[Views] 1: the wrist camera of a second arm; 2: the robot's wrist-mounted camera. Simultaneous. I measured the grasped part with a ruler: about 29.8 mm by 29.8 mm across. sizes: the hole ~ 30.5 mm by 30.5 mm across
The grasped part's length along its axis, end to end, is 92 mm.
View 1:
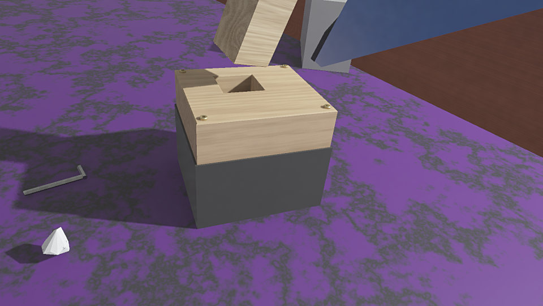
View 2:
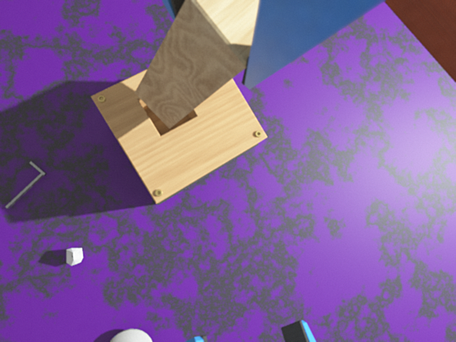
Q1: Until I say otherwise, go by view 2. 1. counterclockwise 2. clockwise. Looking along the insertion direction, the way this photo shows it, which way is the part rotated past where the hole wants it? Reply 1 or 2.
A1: 1
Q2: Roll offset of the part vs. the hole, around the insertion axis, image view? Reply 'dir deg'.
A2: ccw 17
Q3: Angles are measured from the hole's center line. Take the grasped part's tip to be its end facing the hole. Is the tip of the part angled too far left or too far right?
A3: Too far left
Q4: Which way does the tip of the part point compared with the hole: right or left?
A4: Left
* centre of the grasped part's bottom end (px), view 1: [240, 55]
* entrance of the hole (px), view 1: [238, 83]
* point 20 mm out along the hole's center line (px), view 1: [239, 56]
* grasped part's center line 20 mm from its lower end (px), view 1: [250, 29]
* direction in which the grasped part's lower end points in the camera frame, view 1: [-0.40, 0.75, 0.53]
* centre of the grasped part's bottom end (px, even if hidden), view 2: [167, 97]
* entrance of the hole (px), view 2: [168, 107]
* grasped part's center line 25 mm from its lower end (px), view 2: [180, 82]
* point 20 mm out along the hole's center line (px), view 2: [167, 98]
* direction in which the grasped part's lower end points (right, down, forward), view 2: [-0.48, 0.11, 0.87]
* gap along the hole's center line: 21 mm
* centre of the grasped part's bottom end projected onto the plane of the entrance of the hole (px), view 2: [168, 107]
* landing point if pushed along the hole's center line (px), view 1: [238, 83]
